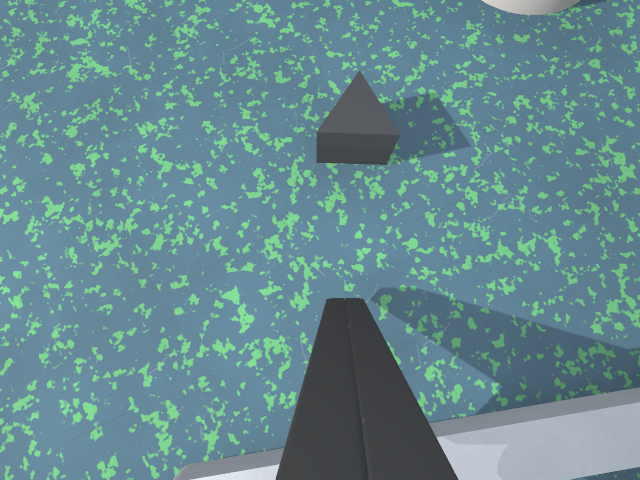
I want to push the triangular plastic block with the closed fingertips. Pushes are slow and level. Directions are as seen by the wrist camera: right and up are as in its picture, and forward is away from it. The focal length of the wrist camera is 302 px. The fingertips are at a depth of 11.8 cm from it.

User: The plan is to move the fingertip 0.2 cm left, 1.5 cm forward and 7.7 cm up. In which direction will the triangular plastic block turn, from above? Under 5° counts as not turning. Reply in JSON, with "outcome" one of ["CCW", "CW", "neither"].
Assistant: {"outcome": "CW"}

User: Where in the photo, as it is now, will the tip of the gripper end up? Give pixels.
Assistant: (337, 119)
